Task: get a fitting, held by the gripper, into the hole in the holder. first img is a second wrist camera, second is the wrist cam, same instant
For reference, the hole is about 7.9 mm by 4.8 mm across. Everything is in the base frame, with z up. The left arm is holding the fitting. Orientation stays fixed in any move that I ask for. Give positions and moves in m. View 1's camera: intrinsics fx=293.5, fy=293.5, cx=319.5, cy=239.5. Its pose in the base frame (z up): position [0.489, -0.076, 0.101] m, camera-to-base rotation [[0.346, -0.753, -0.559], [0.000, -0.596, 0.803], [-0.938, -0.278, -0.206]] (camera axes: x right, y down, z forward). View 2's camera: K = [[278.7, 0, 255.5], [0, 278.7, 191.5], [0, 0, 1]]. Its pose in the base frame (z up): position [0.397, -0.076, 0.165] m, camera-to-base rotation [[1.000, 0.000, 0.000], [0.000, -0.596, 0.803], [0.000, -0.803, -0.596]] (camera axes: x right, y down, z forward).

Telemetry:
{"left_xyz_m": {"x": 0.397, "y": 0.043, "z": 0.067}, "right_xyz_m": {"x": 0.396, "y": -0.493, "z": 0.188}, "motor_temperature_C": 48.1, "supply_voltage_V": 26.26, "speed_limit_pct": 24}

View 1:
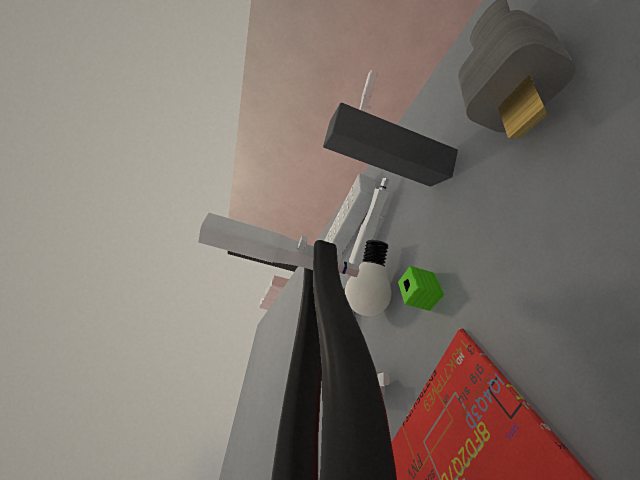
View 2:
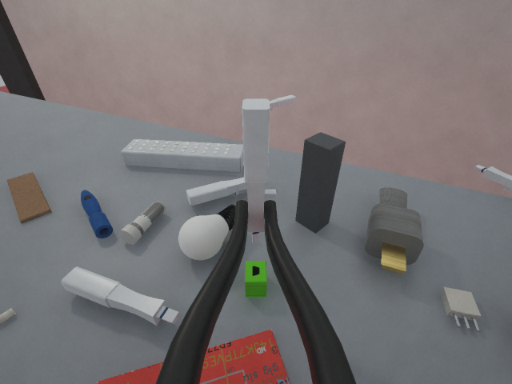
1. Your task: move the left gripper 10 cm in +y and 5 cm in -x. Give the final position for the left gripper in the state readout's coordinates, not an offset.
{"x": 0.347, "y": 0.143, "z": 0.067}
